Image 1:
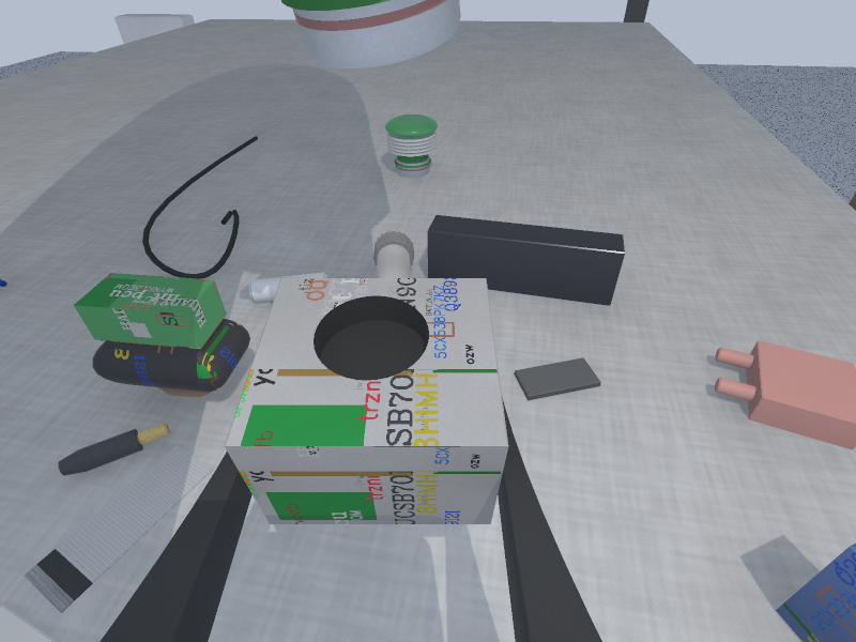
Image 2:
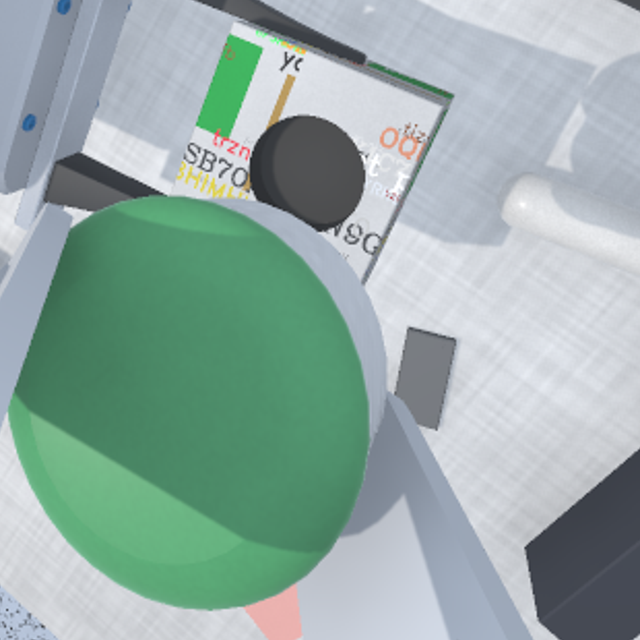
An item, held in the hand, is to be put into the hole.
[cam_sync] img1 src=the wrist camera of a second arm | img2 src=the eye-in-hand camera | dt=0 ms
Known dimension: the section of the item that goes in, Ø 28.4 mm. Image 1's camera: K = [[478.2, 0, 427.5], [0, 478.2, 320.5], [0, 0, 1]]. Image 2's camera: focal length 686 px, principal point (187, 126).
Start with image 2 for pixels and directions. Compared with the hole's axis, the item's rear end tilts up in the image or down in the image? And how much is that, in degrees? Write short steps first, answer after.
Leading end at (275, 321)
30 mm back along its center line: (197, 374)
If it were straight, that would be at (196, 415)
The difference has a component of 39.4 px up in the image
At about 8.17 px/mm, that's 39.4 / 8.17 = 4.8 mm
Its rear end leans asin(4.8 / 30) = 9° that way, so its leading end points down in the image
Answer: 9° up
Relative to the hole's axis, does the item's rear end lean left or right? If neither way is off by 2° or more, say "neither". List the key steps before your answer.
Leading end at (275, 321)
30 mm back along its center line: (197, 374)
If it were straight, that would be at (196, 415)
The difference has a component of 0.8 px left
At about 8.07 px/mm, that's 0.8 / 8.07 = 0.1 mm
Its rear end leans asin(0.1 / 30) = 0° that way
Answer: neither
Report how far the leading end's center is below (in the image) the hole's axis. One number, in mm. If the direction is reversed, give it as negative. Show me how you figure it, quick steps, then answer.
Leading end at (275, 321), hole at (304, 174)
Gap along the axis ≈ 62.4 mm
Pushed straight in, it lands at (355, 225)
Its miss has a component of 46.6 px down in the image
Scale that way ≈ 4.09 px/mm
Offset = 46.6 / 4.09 = 11.4 mm
Answer: +11.4
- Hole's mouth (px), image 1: (371, 334)
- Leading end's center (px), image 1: (383, 36)
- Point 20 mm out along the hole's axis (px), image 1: (364, 272)
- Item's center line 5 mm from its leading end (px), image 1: (377, 5)
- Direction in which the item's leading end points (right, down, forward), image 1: [0.15, 0.65, 0.74]
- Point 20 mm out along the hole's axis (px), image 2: (280, 190)
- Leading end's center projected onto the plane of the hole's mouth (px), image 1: (398, 292)
